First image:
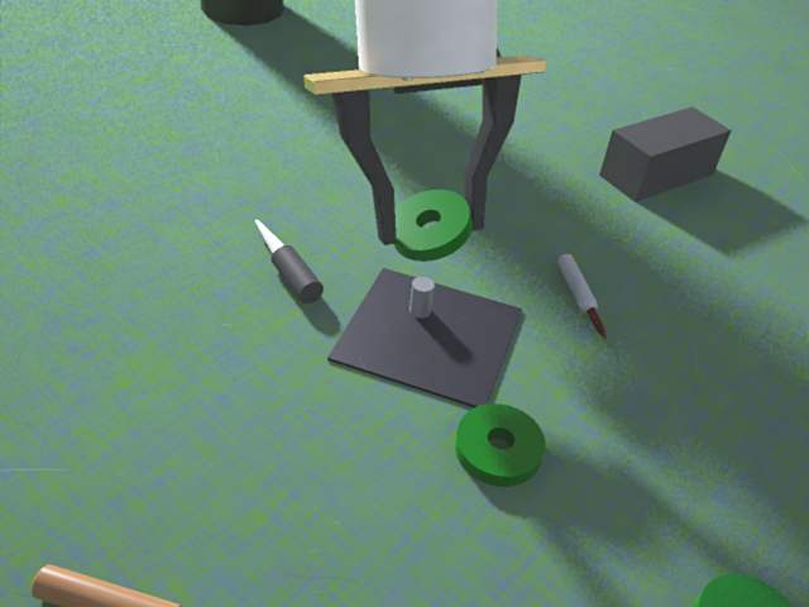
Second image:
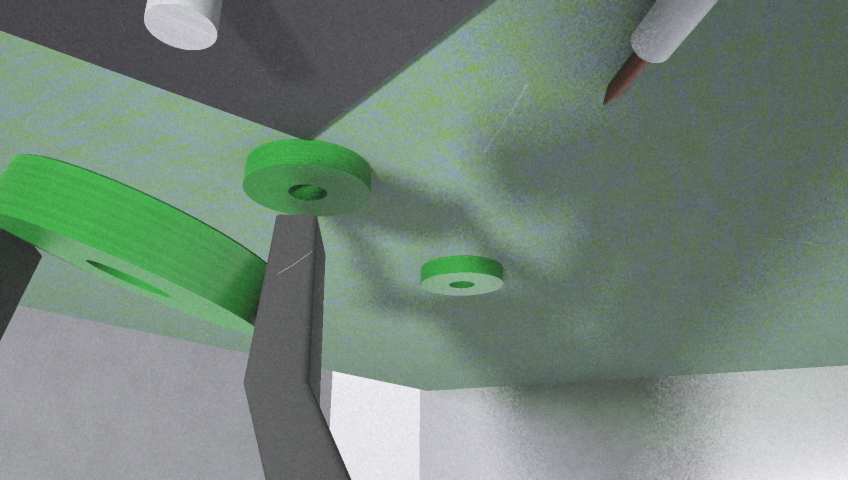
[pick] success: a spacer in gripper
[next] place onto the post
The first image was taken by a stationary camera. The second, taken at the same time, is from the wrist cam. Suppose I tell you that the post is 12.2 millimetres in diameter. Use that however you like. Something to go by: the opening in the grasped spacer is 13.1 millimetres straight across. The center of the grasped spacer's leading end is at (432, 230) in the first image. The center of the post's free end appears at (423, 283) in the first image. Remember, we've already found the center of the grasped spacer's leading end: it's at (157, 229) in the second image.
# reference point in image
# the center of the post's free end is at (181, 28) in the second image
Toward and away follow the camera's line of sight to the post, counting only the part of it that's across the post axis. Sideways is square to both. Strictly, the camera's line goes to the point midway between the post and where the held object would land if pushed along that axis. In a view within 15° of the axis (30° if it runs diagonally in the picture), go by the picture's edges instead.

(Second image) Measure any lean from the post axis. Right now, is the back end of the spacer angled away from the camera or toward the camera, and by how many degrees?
Away from the camera, 9.4 degrees

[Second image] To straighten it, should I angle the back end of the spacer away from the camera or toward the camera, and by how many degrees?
Toward the camera, 9.4 degrees

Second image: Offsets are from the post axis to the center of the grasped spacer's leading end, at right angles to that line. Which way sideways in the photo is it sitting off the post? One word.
right

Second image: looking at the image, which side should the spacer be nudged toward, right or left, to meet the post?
left

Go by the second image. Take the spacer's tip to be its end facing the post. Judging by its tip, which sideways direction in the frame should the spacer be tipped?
Left

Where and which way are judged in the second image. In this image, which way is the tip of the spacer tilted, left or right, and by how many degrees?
Right, 18.2 degrees

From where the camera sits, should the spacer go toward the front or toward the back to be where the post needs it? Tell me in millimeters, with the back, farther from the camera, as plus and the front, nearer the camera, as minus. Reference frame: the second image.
-1.0 mm

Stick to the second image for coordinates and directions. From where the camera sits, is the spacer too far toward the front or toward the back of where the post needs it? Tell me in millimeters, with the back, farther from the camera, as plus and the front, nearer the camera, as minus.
+1.0 mm

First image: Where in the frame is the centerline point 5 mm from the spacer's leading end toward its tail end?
(430, 223)

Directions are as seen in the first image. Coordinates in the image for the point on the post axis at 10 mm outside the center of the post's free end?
(424, 270)

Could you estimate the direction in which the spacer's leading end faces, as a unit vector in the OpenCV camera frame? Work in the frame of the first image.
[0.25, 0.62, 0.75]

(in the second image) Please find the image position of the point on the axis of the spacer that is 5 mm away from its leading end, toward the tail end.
(141, 257)

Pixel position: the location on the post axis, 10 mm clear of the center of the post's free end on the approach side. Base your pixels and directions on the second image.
(173, 75)

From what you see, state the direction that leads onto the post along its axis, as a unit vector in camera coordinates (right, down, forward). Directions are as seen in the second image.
[0.00, -0.94, 0.35]

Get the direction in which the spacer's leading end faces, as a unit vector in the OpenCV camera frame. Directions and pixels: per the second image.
[0.35, -0.88, 0.32]

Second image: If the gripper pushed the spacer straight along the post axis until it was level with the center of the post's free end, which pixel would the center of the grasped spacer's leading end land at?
(189, 33)

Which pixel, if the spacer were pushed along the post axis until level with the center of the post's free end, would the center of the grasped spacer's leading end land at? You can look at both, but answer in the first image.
(425, 285)

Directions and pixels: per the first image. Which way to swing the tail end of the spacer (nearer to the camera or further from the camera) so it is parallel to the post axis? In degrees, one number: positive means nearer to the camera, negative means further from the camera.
-9.2

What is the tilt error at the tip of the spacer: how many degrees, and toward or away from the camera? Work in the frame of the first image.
9.2° away from the camera
